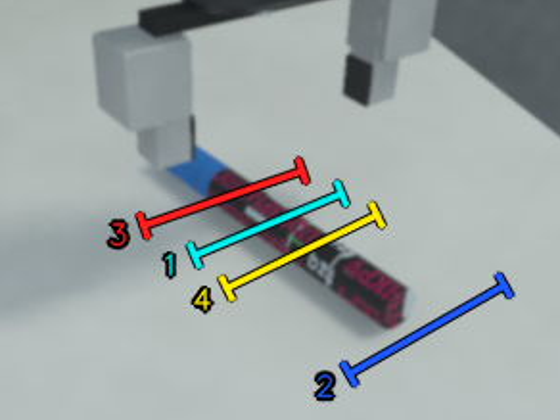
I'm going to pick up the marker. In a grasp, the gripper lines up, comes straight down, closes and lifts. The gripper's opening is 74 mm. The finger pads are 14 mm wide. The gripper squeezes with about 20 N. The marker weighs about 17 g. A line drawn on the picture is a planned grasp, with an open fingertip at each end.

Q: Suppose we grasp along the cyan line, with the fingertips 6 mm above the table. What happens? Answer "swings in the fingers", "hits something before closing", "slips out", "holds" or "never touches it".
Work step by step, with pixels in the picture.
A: Open fingertips: (194, 255) and (341, 193)
Way in: clear.
The fingers overlap it by 10 mm from their tips.
Width at the pads: 15 mm
Once gripped, the pads press on it head-on.
Weight: about 17 g
Center of mass: (267, 218), 2 mm horizontally from the middle of where it's gripped
The pads can hold that.
Answer: holds
